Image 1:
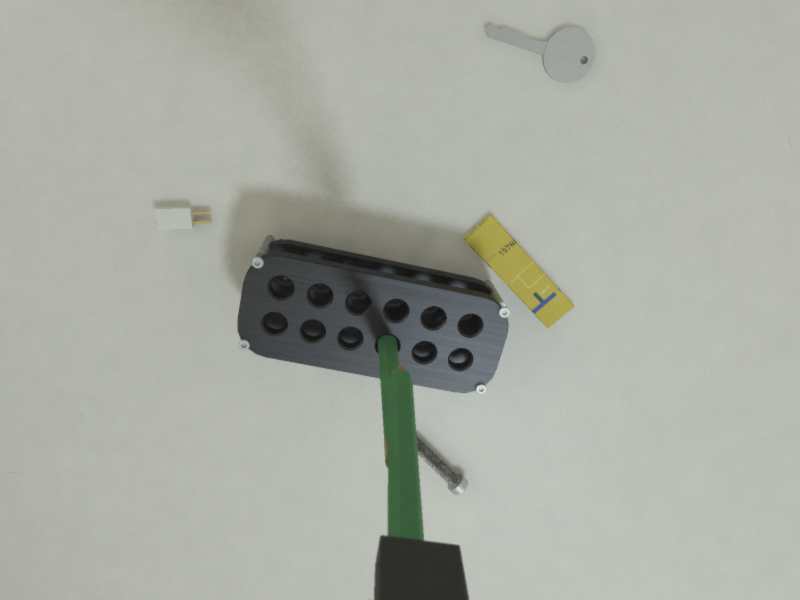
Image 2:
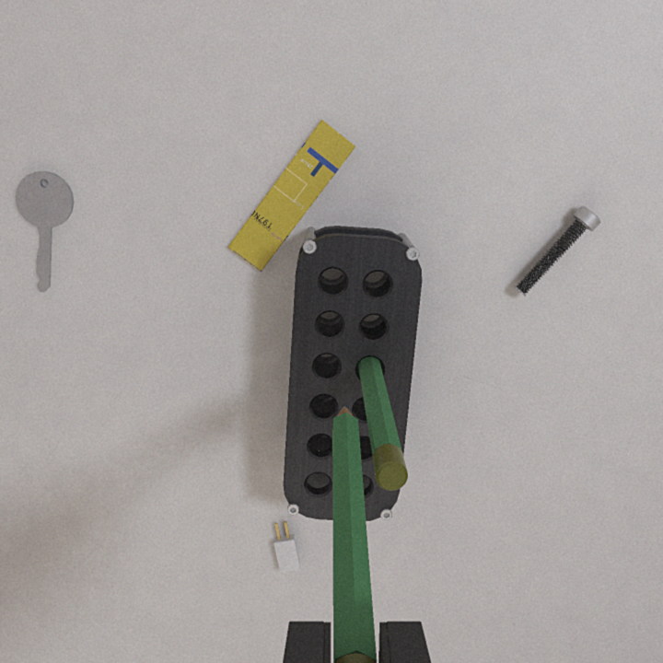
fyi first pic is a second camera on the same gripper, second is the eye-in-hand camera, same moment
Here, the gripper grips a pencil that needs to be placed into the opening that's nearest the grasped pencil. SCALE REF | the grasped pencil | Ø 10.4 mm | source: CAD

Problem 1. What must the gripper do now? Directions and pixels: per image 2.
Tilt the pencil's rear end 3 degrees nearer to the camera, pivoting on its leading end. Shift the pencil 6.4 mm to the left. Then guide it straight in.
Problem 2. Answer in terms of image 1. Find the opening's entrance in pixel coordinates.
(396, 311)
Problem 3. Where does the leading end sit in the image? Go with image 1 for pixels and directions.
(400, 364)
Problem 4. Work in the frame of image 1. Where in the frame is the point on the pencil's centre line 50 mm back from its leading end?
(401, 421)
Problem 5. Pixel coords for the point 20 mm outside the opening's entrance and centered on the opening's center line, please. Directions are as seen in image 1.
(398, 326)
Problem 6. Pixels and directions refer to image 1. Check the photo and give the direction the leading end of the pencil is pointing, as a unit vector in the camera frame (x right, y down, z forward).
[0.00, -0.32, 0.95]
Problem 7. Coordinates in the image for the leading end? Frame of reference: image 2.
(344, 407)
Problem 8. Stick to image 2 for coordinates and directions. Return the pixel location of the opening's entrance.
(326, 367)
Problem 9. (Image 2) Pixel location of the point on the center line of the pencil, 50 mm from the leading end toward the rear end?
(347, 472)
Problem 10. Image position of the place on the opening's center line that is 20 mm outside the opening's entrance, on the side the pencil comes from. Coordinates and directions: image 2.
(327, 382)
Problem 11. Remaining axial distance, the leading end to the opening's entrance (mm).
49.3 mm
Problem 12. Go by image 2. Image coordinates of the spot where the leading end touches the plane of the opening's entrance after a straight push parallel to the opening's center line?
(341, 366)
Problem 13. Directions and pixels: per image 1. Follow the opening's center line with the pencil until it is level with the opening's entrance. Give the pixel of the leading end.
(394, 322)
